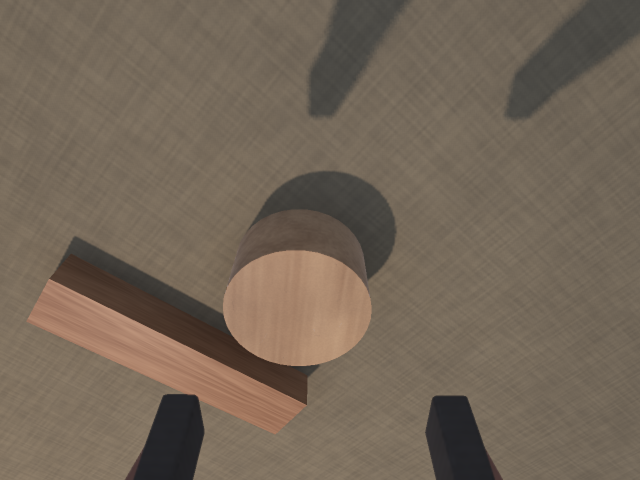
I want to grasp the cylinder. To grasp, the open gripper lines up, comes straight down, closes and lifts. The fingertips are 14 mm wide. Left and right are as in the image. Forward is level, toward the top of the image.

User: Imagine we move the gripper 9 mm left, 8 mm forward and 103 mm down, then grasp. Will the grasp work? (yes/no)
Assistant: no
